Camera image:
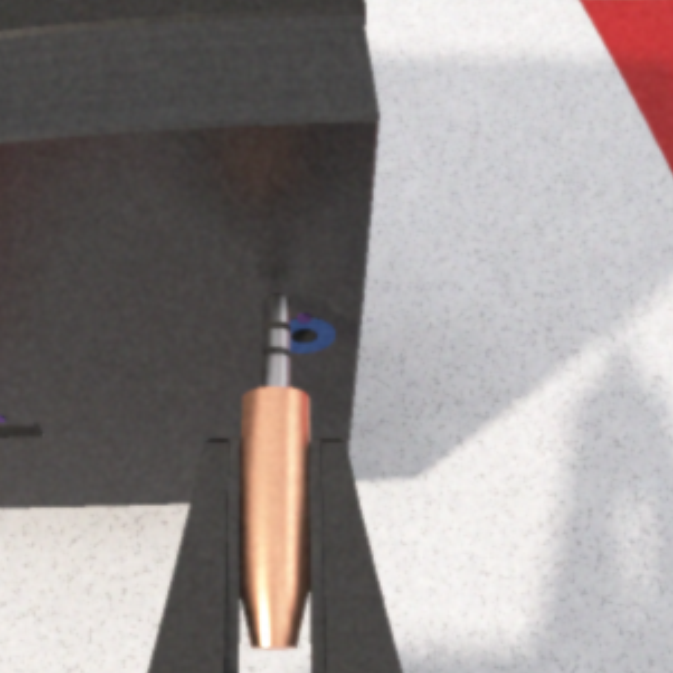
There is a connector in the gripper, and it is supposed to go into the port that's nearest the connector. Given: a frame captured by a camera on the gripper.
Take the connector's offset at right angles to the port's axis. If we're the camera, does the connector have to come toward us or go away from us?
away from us
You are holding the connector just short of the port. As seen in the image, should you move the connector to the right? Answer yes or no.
Yes
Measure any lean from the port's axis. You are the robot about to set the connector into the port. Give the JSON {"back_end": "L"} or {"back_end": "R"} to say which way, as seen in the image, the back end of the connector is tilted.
{"back_end": "L"}
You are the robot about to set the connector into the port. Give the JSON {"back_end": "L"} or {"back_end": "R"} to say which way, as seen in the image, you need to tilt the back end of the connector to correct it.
{"back_end": "R"}
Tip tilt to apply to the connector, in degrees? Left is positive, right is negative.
+3°
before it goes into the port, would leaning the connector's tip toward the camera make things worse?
yes
